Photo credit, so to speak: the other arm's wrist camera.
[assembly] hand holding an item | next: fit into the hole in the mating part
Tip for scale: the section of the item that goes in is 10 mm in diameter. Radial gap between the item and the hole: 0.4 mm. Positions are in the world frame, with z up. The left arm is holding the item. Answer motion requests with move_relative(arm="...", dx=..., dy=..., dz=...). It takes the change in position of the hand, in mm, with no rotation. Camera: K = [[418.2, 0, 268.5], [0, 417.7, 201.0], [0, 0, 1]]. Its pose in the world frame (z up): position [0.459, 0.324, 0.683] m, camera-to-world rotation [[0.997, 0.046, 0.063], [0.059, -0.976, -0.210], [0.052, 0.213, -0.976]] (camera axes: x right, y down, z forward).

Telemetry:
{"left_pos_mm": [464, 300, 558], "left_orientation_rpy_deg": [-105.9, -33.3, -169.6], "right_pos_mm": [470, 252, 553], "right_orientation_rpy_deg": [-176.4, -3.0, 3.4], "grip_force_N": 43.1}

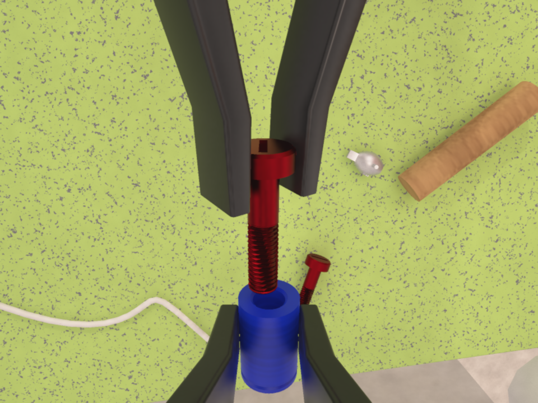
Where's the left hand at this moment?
[464, 300, 558]
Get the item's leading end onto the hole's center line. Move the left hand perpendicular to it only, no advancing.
move_relative(arm="left", dx=2, dy=-1, dz=3)
